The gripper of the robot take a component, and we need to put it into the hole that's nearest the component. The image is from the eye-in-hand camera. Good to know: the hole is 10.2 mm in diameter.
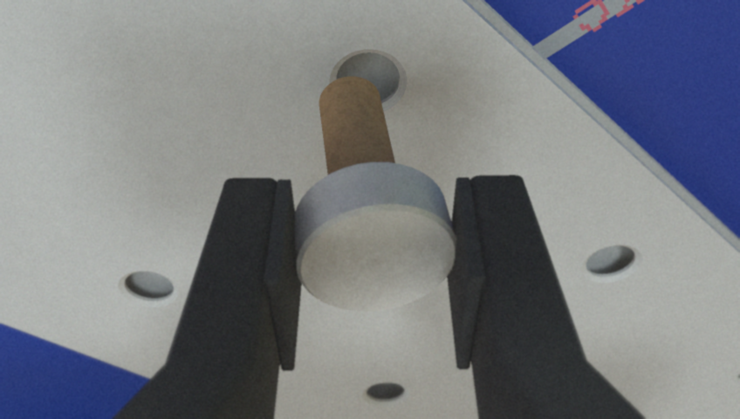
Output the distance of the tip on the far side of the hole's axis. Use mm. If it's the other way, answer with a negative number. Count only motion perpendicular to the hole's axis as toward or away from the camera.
-0.2

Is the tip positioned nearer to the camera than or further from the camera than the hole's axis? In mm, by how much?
nearer, 0.2 mm

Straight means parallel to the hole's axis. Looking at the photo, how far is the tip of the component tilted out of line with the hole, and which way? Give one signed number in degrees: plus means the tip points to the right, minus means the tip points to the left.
-5°

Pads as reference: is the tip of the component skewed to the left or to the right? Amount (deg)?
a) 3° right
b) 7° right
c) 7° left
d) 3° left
c
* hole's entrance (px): (368, 83)
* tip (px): (349, 102)
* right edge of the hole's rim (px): (400, 82)
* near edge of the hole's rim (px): (367, 55)
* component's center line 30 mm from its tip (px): (375, 249)
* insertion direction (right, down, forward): [-0.03, -0.71, 0.70]
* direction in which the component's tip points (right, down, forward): [-0.13, -0.71, 0.69]
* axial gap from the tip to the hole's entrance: 5.2 mm
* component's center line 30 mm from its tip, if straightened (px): (352, 249)
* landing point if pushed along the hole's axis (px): (349, 82)
